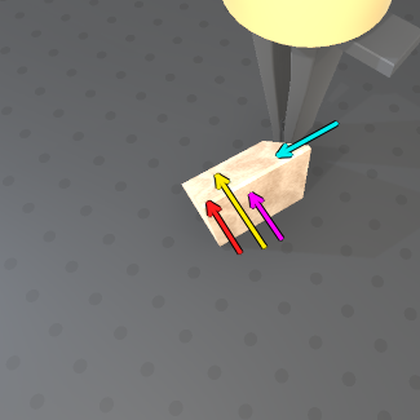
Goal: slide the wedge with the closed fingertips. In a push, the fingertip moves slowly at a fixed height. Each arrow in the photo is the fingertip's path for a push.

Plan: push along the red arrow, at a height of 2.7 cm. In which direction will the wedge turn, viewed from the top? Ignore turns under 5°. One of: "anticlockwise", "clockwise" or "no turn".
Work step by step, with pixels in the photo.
The push goes from [239, 252] to [208, 203].
In the photo, it goes mostly up.
The center of mass is at [246, 186]. Projected to the push's height, it's at [244, 177].
The push's line passes left of the center of mass.
Pushing up, left of the center of mass, turns it clockwise.
Answer: clockwise
